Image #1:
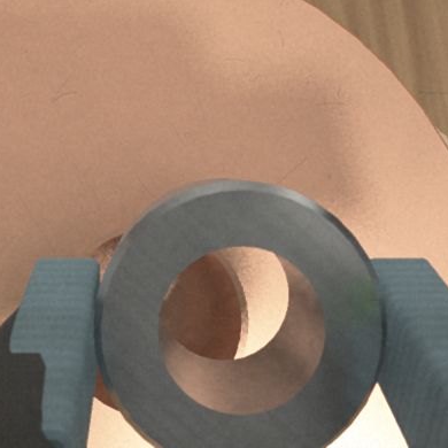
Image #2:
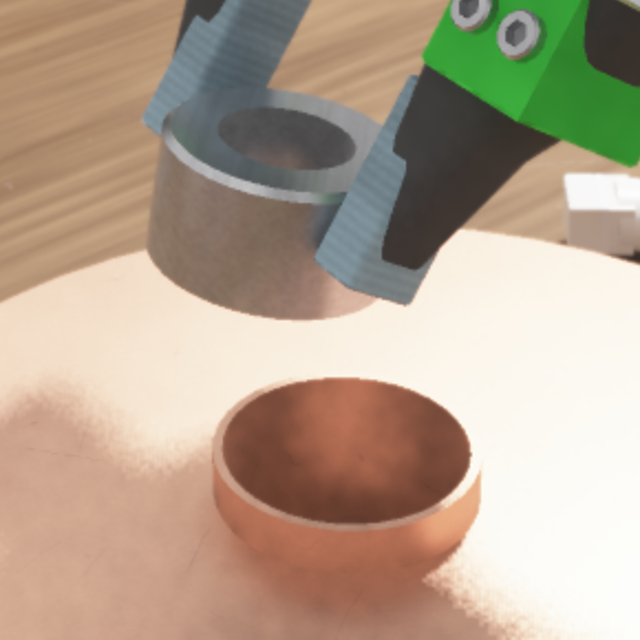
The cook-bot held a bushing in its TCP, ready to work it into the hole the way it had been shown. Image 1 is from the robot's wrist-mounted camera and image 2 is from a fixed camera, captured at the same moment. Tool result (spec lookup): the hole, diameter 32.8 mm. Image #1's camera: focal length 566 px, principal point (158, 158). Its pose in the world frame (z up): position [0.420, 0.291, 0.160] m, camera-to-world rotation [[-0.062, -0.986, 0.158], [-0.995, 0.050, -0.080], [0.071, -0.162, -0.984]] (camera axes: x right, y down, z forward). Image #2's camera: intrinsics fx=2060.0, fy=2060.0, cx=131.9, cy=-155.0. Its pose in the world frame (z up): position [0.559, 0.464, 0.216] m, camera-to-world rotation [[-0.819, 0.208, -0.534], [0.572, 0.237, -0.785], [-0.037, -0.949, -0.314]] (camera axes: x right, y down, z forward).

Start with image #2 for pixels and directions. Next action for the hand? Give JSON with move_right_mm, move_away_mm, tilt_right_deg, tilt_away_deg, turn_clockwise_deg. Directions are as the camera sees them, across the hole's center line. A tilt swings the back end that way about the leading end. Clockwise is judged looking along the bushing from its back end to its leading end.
{"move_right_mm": 10.0, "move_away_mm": -2.9, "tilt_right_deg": -9, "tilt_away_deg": -2, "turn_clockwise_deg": 0}
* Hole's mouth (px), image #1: (151, 320)
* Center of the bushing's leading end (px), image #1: (223, 294)
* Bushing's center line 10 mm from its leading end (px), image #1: (232, 313)
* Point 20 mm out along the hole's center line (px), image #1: (160, 337)
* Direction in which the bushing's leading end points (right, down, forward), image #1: [0.00, 0.01, 1.00]
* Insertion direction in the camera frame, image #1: [-0.07, 0.16, 0.98]
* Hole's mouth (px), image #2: (346, 446)
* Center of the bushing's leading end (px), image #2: (267, 255)
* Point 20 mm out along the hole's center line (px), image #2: (345, 313)
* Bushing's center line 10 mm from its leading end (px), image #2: (278, 186)
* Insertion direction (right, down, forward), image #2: [0.04, 0.95, 0.31]
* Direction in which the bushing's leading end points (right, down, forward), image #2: [-0.13, 0.95, 0.30]
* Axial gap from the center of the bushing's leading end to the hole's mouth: 26.7 mm
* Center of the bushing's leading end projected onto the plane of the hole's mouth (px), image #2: (270, 432)
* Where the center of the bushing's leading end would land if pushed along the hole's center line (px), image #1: (196, 283)

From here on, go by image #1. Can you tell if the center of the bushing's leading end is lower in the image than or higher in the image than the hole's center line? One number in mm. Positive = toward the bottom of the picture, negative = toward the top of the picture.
-6.5

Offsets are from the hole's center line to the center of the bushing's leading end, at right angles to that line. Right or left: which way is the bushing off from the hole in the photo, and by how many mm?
Right, 8.2 mm

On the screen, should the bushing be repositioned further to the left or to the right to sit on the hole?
It should be repositioned further to the left.
